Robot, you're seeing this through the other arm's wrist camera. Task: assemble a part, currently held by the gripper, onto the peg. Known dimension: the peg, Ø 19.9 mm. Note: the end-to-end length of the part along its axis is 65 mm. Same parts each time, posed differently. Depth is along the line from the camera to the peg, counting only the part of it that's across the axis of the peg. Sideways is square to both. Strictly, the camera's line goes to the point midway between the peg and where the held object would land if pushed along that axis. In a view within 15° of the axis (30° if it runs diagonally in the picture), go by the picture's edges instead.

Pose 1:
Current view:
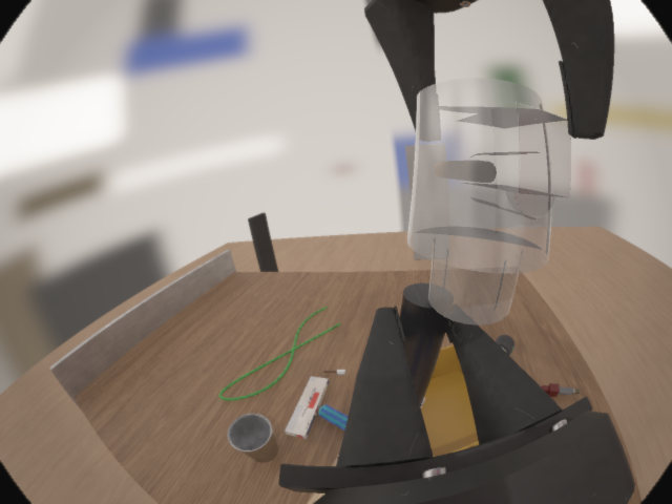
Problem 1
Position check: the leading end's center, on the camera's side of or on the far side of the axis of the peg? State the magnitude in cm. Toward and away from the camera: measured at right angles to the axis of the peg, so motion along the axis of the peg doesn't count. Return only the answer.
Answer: Camera's side, 0.49 cm
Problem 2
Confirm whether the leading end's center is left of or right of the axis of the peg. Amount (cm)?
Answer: Right, 1.54 cm
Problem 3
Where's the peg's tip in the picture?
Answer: (428, 294)
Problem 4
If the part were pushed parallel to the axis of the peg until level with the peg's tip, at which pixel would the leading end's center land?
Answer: (467, 309)

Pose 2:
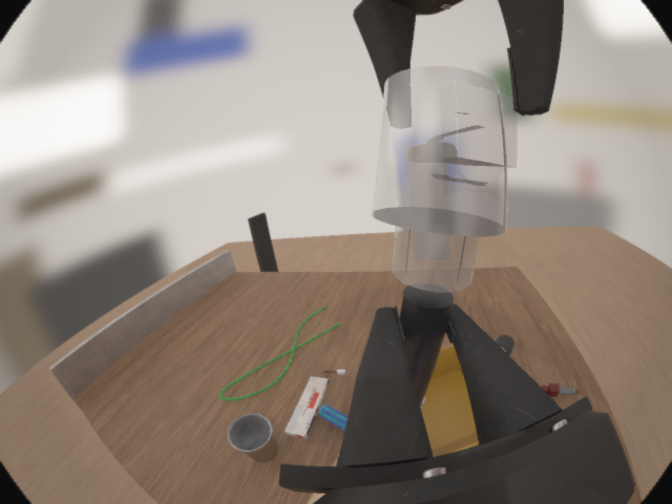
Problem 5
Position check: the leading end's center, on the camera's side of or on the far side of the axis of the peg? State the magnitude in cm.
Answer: 0.00 cm
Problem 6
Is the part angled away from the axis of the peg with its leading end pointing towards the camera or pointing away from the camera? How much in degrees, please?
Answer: 0°
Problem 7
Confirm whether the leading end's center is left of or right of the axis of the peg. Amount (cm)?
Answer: 0.00 cm
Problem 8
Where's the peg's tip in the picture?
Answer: (428, 294)
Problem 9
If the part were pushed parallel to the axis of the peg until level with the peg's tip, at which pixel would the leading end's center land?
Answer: (428, 294)

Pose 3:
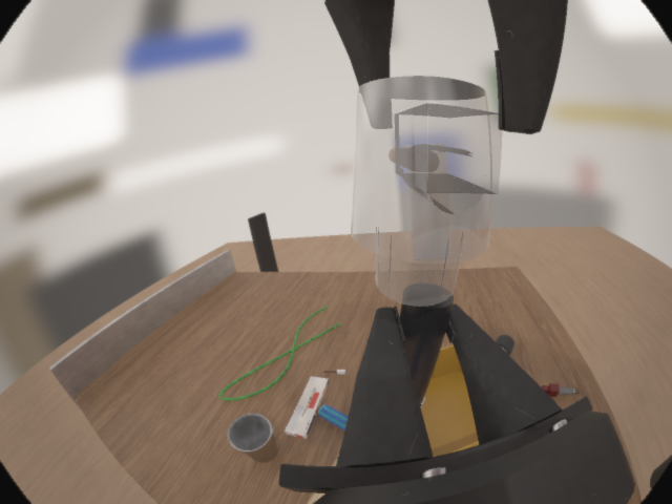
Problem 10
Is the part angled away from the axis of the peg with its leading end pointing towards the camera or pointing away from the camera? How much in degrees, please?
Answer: Away, 8°
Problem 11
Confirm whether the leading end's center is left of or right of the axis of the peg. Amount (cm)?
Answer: Left, 0.58 cm
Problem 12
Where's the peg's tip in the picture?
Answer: (428, 294)
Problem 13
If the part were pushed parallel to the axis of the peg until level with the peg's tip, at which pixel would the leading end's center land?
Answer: (413, 293)

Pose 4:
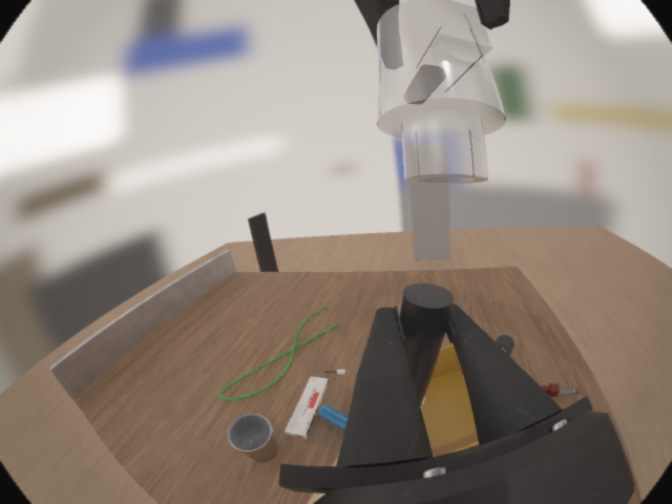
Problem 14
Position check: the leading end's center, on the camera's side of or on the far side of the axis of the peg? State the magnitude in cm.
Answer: Far side, 0.45 cm
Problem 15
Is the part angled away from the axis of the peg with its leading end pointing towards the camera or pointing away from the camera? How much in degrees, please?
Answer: Towards, 7°
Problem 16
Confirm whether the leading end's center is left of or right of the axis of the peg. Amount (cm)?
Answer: Right, 0.16 cm
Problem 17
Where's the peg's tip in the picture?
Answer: (428, 294)
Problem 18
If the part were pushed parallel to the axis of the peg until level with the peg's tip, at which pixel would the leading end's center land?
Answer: (433, 290)

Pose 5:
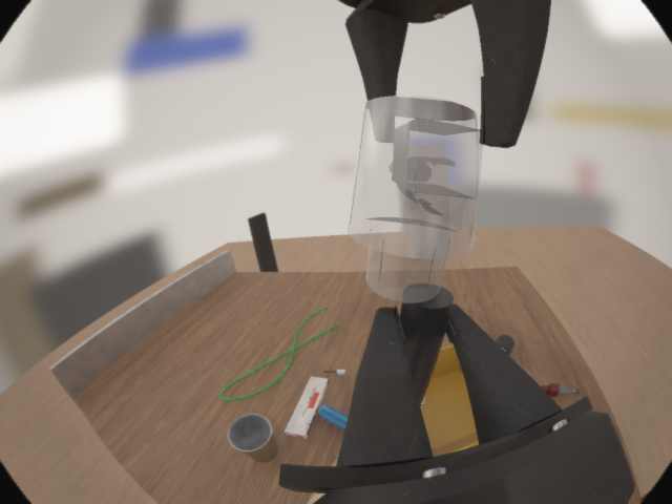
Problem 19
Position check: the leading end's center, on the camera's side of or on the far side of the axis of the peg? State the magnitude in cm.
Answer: Far side, 0.51 cm
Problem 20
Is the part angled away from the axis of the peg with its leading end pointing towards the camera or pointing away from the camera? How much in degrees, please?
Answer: Away, 3°
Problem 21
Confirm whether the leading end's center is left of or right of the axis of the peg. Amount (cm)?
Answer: Left, 1.06 cm
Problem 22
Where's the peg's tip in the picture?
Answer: (428, 294)
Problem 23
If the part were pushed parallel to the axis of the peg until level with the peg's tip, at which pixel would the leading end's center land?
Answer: (402, 285)

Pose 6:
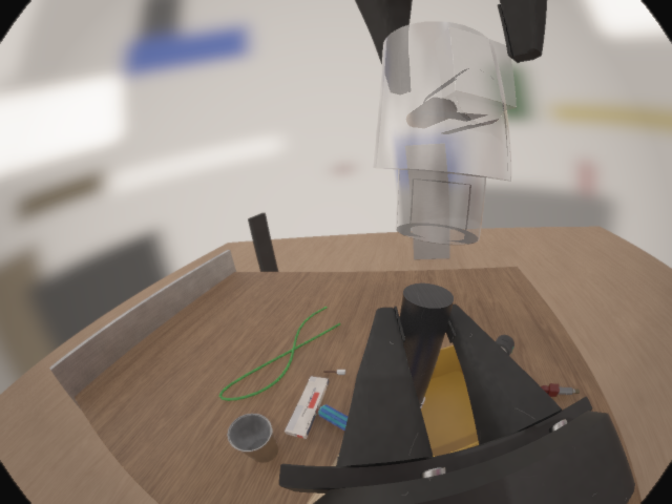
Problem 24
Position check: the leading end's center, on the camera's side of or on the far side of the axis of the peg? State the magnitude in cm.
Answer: 0.00 cm
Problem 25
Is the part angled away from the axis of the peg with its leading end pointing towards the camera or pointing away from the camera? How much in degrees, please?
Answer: 0°
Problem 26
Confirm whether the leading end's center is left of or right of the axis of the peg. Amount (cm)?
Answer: 0.00 cm
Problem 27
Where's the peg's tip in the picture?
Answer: (428, 294)
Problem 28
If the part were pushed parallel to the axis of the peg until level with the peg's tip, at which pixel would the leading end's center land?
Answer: (428, 294)

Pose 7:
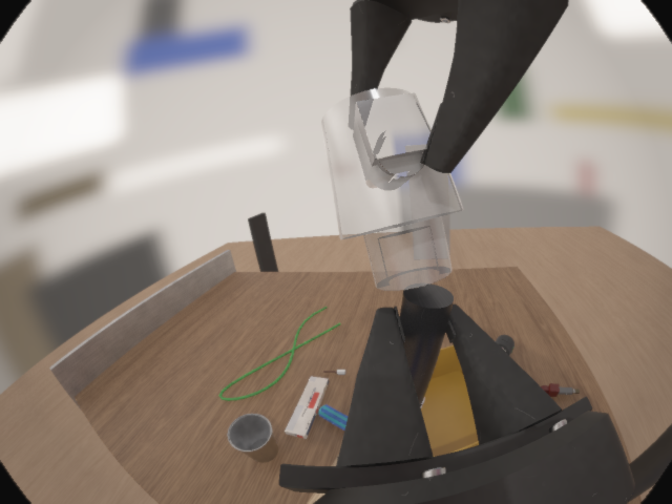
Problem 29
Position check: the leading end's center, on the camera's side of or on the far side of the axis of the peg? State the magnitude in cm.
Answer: Far side, 0.15 cm
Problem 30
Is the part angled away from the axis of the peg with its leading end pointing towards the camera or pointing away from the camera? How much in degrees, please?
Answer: Towards, 8°
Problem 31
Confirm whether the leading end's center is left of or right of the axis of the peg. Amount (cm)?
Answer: Left, 0.67 cm
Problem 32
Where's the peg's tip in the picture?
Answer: (428, 294)
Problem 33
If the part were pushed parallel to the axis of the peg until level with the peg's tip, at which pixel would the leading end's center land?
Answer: (412, 290)

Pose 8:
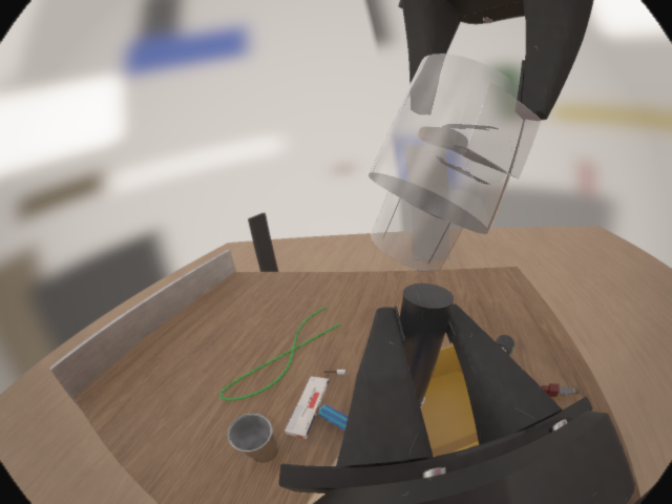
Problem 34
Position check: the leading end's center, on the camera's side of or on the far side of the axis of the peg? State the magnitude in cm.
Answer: Far side, 0.41 cm
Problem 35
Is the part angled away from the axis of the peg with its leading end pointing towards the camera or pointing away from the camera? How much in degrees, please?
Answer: Away, 3°
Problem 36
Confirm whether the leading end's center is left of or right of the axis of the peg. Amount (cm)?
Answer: Left, 1.05 cm
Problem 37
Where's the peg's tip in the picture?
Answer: (428, 294)
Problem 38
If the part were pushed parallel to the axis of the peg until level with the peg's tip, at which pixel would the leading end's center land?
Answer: (402, 286)
